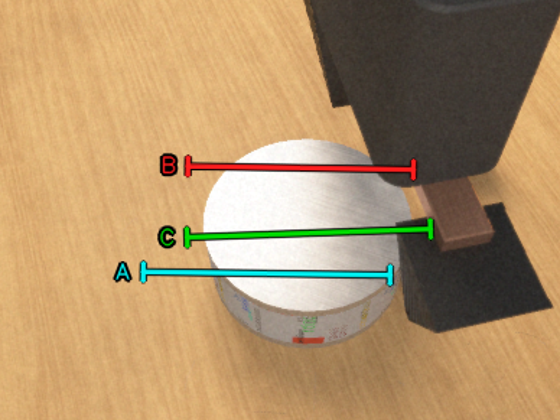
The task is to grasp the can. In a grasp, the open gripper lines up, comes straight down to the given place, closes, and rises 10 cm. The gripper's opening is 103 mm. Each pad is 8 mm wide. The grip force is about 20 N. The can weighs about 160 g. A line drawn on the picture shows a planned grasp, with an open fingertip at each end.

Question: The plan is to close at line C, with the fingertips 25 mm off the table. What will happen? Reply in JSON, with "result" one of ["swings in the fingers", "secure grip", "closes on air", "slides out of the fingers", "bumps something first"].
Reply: {"result": "secure grip"}
